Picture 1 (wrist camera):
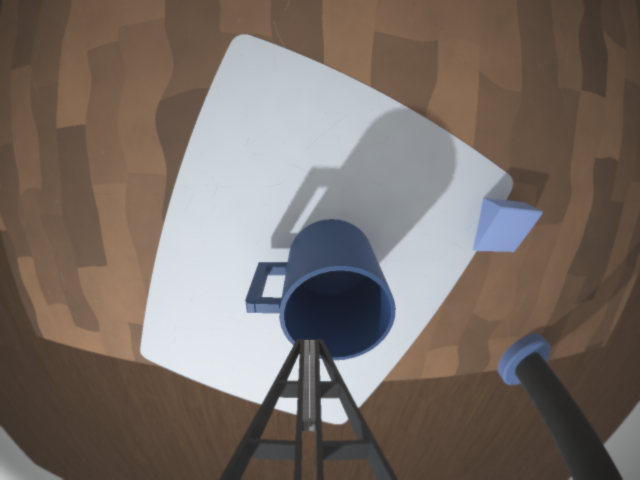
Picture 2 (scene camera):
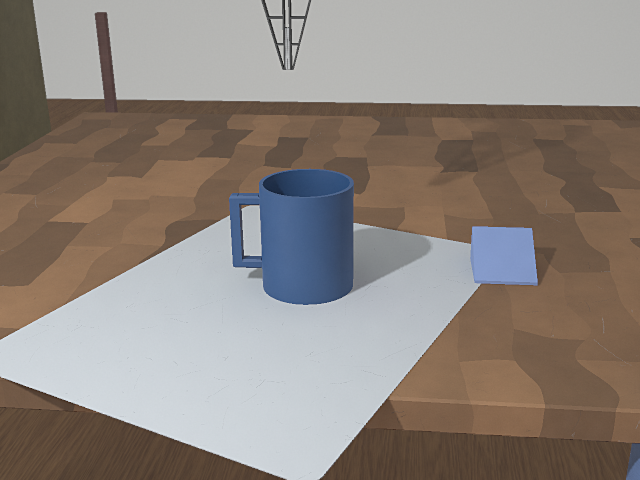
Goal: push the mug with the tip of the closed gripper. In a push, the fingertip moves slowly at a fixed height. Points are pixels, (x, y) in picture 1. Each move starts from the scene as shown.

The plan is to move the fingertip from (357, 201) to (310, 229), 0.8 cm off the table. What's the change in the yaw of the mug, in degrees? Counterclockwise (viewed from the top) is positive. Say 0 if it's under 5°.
20

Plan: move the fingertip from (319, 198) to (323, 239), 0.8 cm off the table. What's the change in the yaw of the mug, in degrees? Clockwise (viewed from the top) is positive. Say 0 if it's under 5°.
0

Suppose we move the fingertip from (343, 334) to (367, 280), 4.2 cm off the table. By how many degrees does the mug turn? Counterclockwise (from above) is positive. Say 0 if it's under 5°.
26

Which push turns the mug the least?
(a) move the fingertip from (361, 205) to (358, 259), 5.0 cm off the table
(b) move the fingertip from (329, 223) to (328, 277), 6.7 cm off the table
(b)
